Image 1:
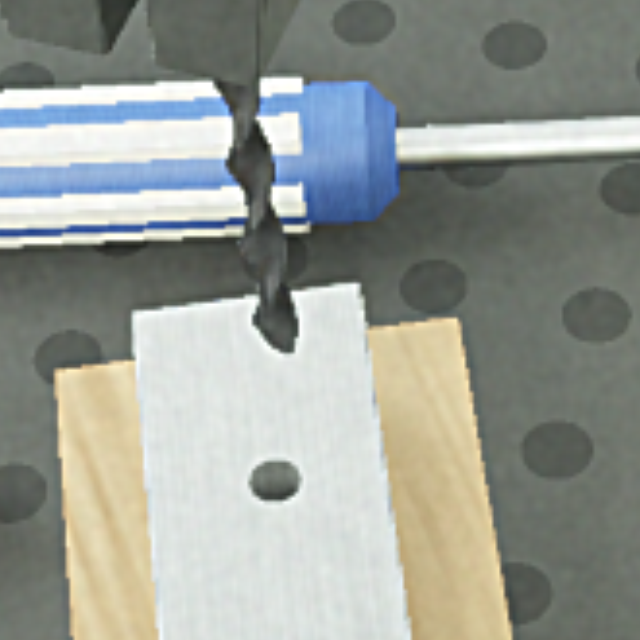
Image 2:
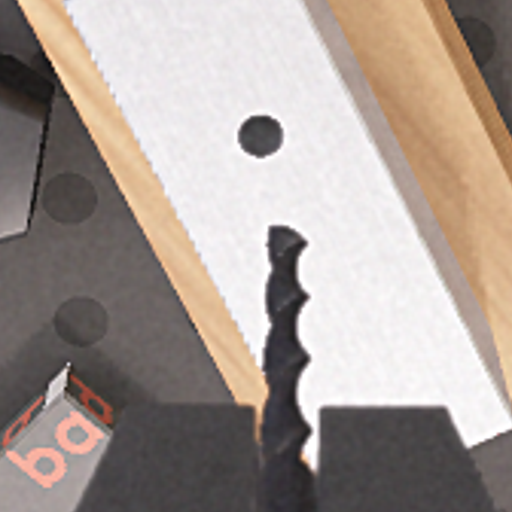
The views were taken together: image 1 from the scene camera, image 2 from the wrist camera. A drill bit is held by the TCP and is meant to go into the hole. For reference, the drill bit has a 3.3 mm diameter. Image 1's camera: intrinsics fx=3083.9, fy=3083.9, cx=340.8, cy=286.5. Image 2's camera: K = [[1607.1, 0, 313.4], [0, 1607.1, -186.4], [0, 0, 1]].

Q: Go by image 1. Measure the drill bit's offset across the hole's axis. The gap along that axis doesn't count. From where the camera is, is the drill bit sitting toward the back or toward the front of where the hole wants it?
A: front
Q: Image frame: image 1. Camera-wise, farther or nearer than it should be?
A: Nearer
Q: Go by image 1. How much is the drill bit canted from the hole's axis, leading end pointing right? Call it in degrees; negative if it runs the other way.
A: 0
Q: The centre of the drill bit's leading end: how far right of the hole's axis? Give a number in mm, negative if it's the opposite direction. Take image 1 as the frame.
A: 1.8
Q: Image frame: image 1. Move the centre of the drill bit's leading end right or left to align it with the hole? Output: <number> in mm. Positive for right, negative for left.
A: -1.8
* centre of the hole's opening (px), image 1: (275, 480)
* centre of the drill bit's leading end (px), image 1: (278, 340)
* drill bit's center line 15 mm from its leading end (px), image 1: (256, 203)
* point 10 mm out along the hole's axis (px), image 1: (262, 404)
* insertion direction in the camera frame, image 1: [0.08, 0.61, 0.79]
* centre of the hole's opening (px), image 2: (260, 136)
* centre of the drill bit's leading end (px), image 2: (288, 235)
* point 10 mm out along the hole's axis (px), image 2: (260, 185)
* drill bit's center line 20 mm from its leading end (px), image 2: (287, 375)
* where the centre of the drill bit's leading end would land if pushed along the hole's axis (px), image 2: (285, 136)
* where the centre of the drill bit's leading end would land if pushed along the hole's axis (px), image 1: (300, 488)
